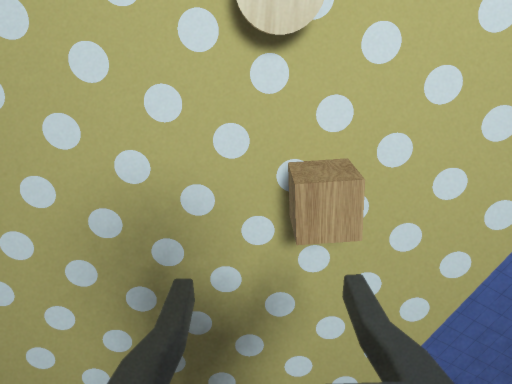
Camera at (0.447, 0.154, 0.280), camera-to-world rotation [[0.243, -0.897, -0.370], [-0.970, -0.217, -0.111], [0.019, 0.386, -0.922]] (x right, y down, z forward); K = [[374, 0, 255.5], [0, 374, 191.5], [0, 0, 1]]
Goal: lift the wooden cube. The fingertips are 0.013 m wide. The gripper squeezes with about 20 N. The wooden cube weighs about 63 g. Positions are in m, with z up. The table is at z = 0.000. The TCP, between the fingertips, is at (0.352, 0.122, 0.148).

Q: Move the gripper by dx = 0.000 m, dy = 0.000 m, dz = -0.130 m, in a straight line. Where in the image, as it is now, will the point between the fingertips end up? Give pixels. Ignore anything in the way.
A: (260, 180)

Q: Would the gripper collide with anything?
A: Yes

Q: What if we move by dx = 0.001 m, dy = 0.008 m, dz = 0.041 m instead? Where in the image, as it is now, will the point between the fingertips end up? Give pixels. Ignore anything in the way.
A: (250, 359)
